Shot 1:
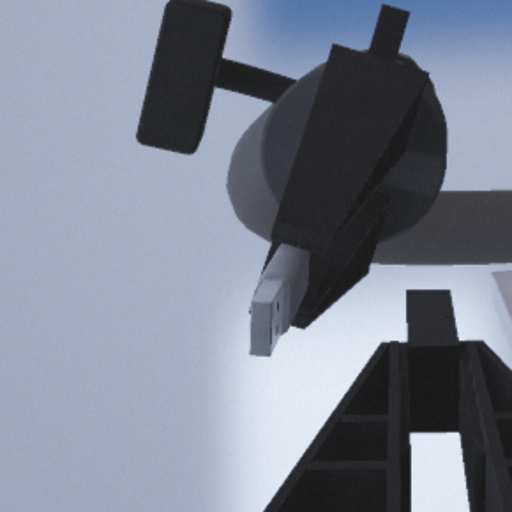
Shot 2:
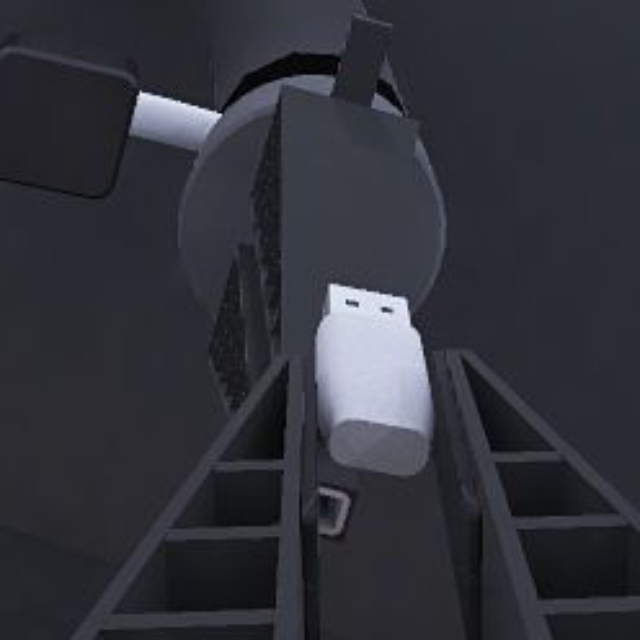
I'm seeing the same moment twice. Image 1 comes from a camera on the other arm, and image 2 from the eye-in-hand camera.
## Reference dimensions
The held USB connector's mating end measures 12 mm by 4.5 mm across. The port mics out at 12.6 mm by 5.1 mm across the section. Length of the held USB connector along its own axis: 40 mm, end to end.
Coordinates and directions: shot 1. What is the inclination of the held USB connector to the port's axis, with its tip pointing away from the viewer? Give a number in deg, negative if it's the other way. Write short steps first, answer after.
Tip at (260, 329)
30 mm back along its center line: (289, 275)
If it were straight, that would be at (280, 273)
The difference has a component of 1.4 px away from the viewer
At about 3.97 px/mm, that's 1.4 / 3.97 = 0.4 mm
Its rear end leans asin(0.4 / 30) = 1° that way, so its tip points toward the viewer
Answer: -1
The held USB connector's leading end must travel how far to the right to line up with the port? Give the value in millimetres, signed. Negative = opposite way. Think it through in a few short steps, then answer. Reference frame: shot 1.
Tip at (260, 329), port at (428, 327)
Gap along the axis ≈ 1.9 mm
Pushed straight in, it lands at (259, 333)
Its miss has a component of 167.0 px to the left
Scale that way ≈ 4.96 px/mm
Offset = 167.0 / 4.96 = 33.7 mm
Answer: 33.7
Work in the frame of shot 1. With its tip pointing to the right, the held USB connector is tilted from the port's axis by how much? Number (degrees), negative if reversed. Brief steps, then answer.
Tip at (260, 329)
30 mm back along its center line: (289, 275)
If it were straight, that would be at (280, 273)
The difference has a component of 9.1 px to the right
At about 4.21 px/mm, that's 9.1 / 4.21 = 2.2 mm
Its rear end leans asin(2.2 / 30) = 4° that way, so its tip points to the left
Answer: -4
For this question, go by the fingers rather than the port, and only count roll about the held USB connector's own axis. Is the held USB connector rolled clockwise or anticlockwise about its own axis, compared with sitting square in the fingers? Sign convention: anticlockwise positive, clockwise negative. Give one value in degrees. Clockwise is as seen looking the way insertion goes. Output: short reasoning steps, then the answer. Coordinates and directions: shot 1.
Across its tip, its midline runs from (249, 328) to (271, 330)
Square in the fingers, that would run from (250, 326) to (271, 332)
So it's rolled about 13° clockwise
Answer: -13
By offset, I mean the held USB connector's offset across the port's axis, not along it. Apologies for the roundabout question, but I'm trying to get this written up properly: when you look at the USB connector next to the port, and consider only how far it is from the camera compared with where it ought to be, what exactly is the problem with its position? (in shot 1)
It's too far from the camera
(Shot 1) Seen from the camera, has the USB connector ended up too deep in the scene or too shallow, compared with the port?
Too deep
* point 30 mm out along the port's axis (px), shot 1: (423, 271)
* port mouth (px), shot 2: (300, 504)
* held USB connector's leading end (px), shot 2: (364, 304)
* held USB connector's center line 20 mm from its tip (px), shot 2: (371, 367)
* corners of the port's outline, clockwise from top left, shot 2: (265, 479), (343, 499), (334, 529), (256, 509)
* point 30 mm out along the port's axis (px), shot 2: (297, 623)
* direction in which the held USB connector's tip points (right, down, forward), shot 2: [-0.03, -0.19, 0.98]
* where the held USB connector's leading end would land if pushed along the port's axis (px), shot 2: (364, 300)
